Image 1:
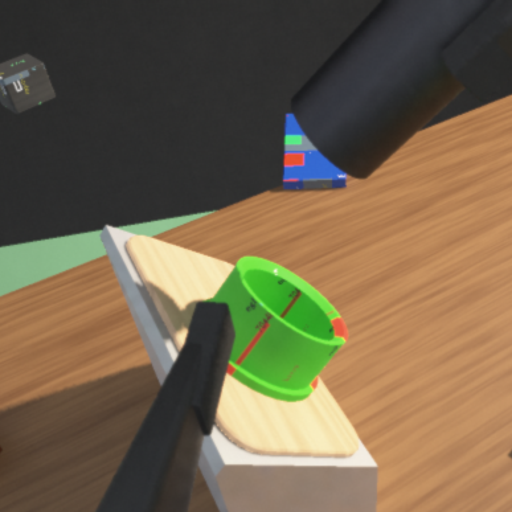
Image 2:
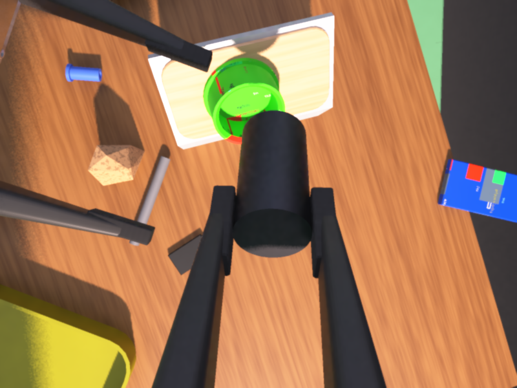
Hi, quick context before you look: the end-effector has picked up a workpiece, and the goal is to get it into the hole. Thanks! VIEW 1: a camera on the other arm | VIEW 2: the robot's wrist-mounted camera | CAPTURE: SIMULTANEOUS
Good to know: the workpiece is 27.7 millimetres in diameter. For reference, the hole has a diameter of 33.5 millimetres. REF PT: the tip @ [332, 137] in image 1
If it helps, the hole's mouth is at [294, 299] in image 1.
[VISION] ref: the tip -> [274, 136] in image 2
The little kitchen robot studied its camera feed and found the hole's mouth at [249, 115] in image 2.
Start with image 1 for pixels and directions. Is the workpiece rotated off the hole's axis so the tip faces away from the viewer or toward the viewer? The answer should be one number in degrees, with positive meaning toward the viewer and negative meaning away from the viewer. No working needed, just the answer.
-13
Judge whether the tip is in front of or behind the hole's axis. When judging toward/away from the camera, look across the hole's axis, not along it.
in front
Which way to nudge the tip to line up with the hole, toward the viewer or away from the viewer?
away
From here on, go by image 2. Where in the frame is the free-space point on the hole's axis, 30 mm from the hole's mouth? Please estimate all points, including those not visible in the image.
[263, 150]
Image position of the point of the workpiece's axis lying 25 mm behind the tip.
[273, 177]
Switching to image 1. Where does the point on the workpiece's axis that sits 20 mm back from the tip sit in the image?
[387, 82]
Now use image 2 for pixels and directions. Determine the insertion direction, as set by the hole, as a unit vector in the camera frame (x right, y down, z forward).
[-0.24, -0.71, 0.66]
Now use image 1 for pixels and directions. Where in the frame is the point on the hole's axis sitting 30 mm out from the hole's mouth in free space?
[352, 222]
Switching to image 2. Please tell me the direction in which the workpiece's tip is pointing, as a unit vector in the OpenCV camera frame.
[0.04, -0.73, 0.68]
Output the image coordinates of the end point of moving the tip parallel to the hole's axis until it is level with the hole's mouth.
[249, 78]
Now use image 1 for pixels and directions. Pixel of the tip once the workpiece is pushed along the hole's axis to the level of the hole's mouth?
[233, 275]
